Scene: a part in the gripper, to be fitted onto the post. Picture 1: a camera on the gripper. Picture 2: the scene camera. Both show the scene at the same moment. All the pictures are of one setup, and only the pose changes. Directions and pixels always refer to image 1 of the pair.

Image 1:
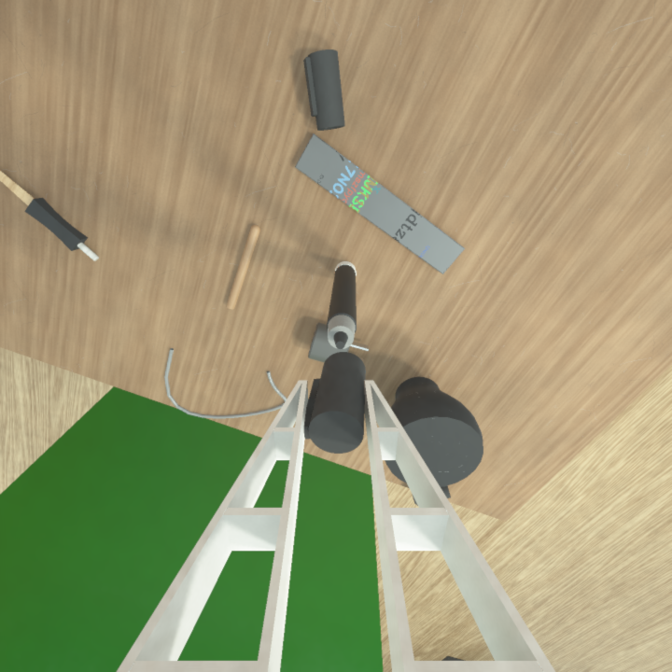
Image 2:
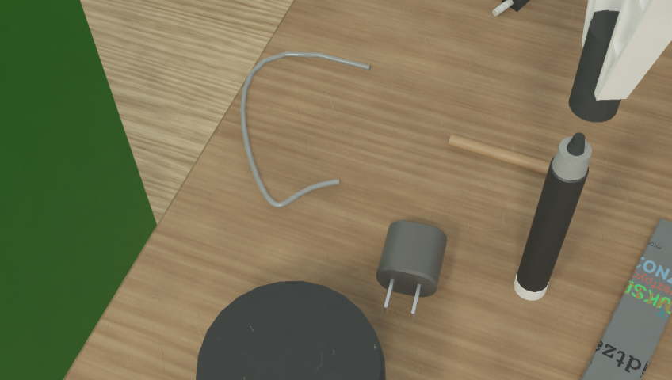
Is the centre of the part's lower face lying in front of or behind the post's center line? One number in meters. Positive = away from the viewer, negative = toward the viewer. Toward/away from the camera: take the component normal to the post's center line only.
-0.0001
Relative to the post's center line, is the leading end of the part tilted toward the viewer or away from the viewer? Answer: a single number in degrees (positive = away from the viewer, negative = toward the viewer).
0
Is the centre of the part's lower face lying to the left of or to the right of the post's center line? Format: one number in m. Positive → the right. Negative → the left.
0.0023
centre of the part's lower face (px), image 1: [344, 370]
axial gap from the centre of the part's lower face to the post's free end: 0.0204 m

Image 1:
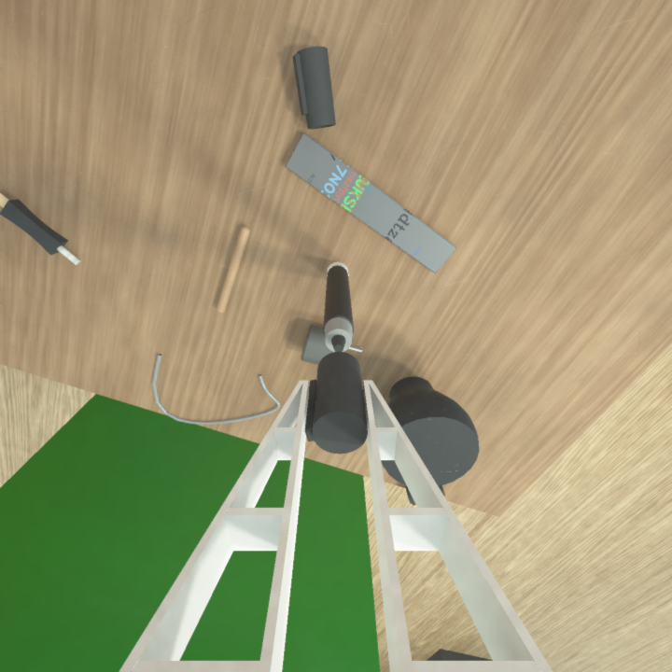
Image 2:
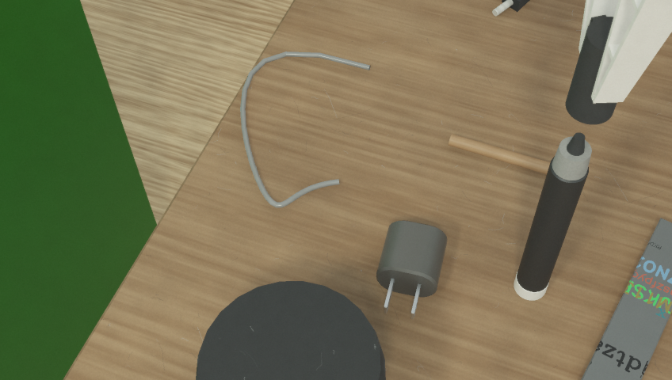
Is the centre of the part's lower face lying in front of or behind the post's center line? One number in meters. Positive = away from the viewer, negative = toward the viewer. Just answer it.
0.0000
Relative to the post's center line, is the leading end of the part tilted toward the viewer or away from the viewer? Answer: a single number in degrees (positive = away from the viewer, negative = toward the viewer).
0
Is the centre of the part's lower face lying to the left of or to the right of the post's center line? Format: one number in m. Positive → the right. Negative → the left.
0.0000
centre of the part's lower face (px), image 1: [338, 369]
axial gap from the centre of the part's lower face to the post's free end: 0.0168 m
